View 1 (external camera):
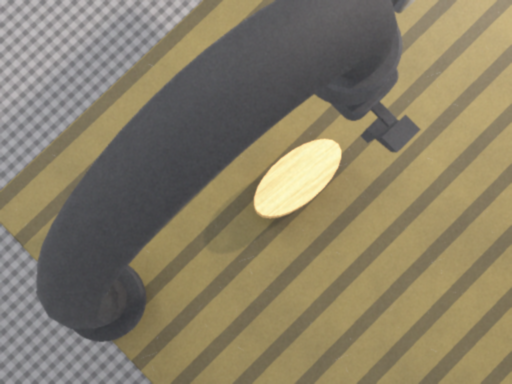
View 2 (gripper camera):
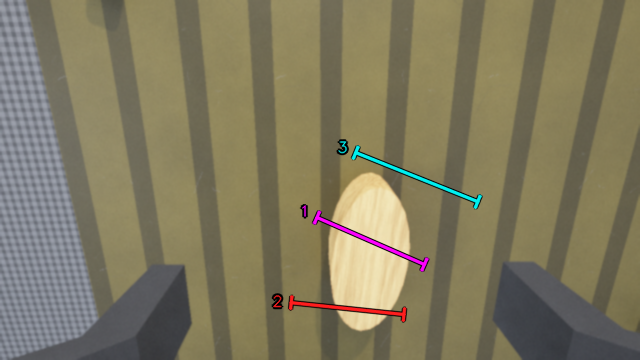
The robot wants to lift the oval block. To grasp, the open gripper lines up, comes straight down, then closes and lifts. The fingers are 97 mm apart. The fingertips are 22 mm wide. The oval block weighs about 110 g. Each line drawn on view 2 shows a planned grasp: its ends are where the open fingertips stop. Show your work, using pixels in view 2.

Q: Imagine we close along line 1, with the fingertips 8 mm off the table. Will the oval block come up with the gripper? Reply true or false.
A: Open fingertips: [316, 217] and [424, 264]
Way in: clear.
The fingers overlap it by 29 mm from their tips.
Width at the pads: 59 mm
Once gripped, the pads press on it about 10° from head-on.
Weight: about 110 g
Center of mass: [365, 251], 5 mm horizontally from the middle of where it's gripped
The pads can hold that.
Answer: true
